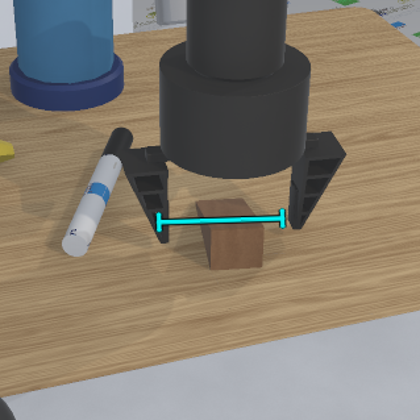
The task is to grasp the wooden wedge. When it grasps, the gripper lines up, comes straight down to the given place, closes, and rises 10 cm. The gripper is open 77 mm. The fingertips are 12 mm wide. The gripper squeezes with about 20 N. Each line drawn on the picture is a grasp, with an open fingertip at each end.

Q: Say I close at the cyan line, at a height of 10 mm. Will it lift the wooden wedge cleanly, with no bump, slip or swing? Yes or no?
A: Yes
